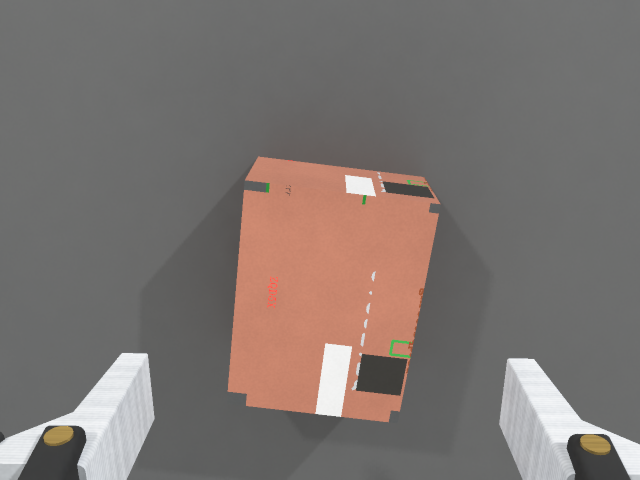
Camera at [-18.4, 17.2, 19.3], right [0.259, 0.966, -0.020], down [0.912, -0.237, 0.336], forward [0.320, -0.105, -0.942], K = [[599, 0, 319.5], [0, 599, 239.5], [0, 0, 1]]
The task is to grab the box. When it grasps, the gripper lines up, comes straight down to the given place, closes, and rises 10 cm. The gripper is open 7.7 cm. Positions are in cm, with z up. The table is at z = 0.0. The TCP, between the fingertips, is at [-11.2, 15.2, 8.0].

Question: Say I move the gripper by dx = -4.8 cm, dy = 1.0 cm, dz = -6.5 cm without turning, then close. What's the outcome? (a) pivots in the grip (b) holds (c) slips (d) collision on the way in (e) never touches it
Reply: e

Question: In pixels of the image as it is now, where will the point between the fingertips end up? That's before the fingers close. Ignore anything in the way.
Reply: [318, 122]

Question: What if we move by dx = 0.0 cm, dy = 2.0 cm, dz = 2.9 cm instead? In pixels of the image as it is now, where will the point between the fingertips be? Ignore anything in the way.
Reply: [438, 460]

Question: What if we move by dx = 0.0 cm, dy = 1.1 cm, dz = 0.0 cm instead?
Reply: [376, 379]

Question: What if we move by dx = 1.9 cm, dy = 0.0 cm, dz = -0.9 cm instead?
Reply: [346, 434]

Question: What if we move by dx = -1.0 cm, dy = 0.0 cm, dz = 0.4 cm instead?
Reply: [313, 359]
